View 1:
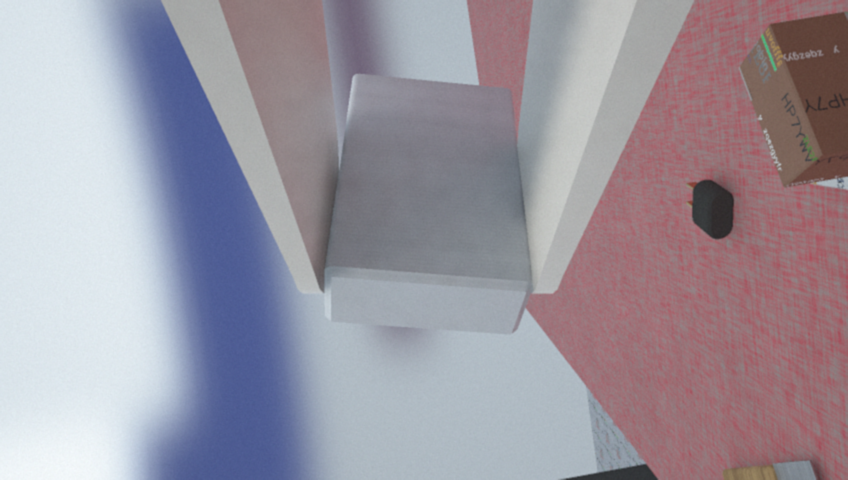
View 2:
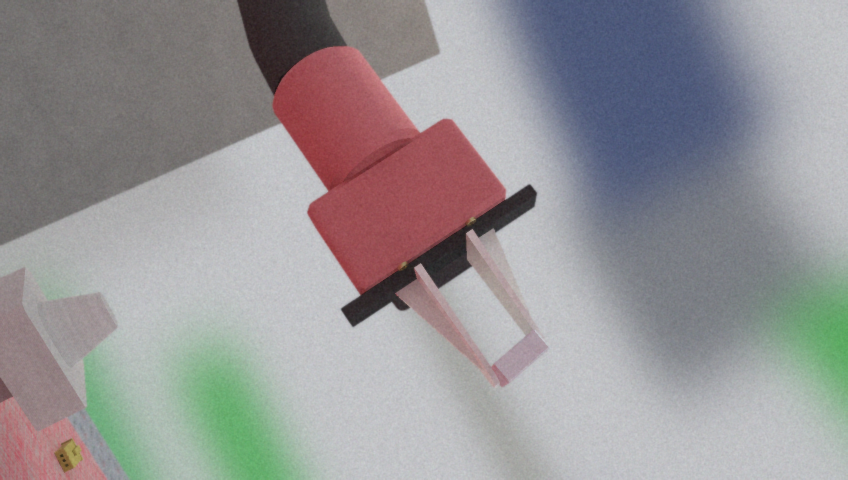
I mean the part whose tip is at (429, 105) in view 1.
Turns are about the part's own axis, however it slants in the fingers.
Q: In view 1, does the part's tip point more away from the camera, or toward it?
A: Away
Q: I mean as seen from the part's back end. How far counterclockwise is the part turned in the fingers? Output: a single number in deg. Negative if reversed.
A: -6.1
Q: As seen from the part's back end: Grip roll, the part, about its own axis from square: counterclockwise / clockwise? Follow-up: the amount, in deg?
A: 6.1 degrees clockwise
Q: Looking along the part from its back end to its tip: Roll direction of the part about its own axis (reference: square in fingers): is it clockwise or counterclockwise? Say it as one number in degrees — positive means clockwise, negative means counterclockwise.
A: +6.1
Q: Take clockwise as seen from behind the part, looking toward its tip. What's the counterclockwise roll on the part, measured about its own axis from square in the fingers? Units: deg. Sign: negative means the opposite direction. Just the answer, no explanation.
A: -6.1
